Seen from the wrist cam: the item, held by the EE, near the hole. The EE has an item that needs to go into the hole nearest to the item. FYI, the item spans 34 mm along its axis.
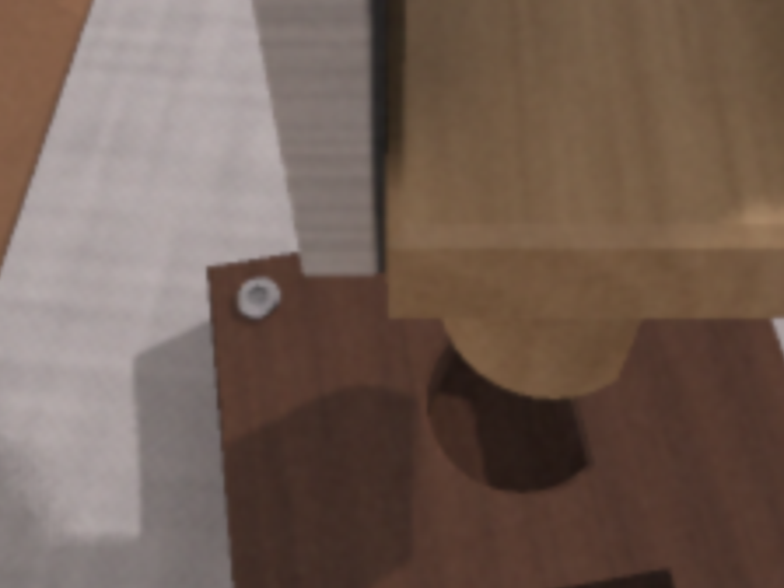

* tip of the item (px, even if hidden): (545, 302)
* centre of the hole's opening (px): (518, 398)
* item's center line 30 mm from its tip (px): (594, 93)
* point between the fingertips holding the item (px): (581, 171)
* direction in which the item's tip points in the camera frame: [0.00, 0.54, 0.84]
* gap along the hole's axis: 19.8 mm
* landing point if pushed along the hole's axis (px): (528, 379)
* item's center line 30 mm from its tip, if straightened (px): (586, 109)
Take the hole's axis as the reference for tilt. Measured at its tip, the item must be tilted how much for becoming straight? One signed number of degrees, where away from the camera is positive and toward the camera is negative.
+3°
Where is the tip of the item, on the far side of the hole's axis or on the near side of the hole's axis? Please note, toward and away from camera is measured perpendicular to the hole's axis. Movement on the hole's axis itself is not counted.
far side
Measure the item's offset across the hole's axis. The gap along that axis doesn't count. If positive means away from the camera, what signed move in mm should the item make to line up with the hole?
-2.3 mm
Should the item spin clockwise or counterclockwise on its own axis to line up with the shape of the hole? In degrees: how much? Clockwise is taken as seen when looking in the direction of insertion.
counterclockwise, 10°
